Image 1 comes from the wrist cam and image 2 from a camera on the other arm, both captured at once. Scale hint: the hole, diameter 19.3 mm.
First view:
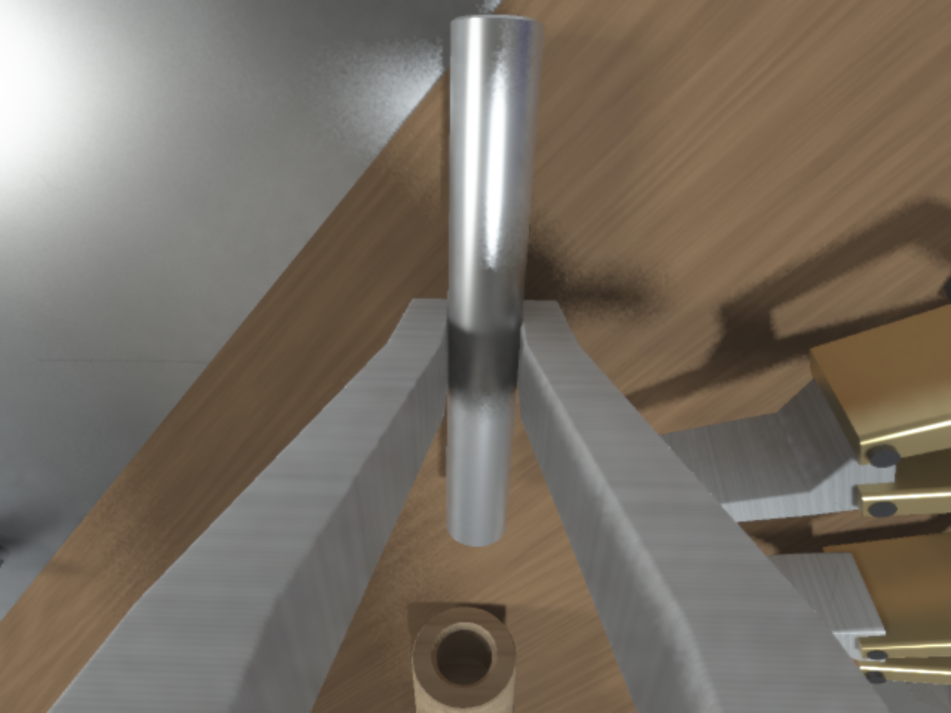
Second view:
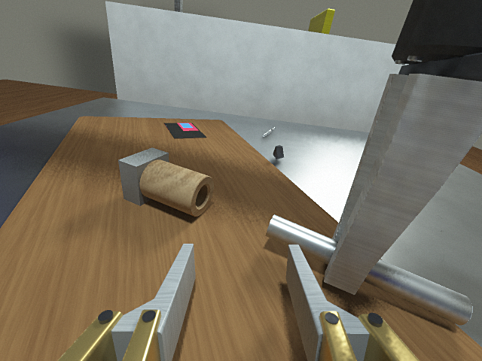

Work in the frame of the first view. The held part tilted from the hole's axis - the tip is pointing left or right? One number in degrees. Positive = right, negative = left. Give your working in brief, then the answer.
Tip at [476, 523]
50 mm back along its center line: [482, 368]
If it were straight, that would be at [477, 373]
The difference has a component of 5.5 px right
At about 4.13 px/mm, that's 5.5 / 4.13 = 1.3 mm
Its back end leans asin(1.3 / 50) = 1° that way, so its tip points left
Answer: -1
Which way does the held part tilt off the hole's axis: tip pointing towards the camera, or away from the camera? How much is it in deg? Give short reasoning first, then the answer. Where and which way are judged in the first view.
Tip at [476, 523]
50 mm back along its center line: [482, 368]
If it were straight, that would be at [477, 373]
The difference has a component of 5.3 px away from the camera
At about 2.07 px/mm, that's 5.3 / 2.07 = 2.6 mm
Its back end leans asin(2.6 / 50) = 3° that way, so its tip points towards the camera
Answer: Towards, 3 degrees
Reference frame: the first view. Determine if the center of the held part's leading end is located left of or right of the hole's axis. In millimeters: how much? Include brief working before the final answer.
Tip at [476, 523], hole at [464, 653]
Gap along the axis ≈ 61.2 mm
Pushed straight in, it lands at [475, 651]
Its miss has a component of 10.8 px right
Scale that way ≈ 2.91 px/mm
Offset = 10.8 / 2.91 = 3.7 mm
Answer: Right, 3.7 mm
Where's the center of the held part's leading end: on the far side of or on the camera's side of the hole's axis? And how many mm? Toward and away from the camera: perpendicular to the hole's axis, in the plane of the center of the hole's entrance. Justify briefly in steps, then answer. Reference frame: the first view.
The first view: tip at [476, 523], hole at [464, 653]
The second view: tip at [270, 225], hole at [203, 196]
Let g be the gap along the axis, d the offset away from the first view's camera, and s the offset to the right in the first view
s ≈ 3.7 mm
In the first view it looks 32.1 mm out along the axis: 0.52 g + 0.85 d - 0.02 s = 32.1
In the second view it looks 54.1 mm out along the axis: 0.9 g + 0.27 d - 0.33 s = 54.1
Solving: g = 61.4 mm, d = 0.3 mm
Answer: Far side, 0.3 mm
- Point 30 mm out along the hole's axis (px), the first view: [463, 595]
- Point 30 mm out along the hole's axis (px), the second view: [235, 208]
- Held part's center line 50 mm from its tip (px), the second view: [338, 255]
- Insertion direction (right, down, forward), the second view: [-0.90, -0.30, 0.31]
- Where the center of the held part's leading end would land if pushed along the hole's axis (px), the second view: [200, 199]
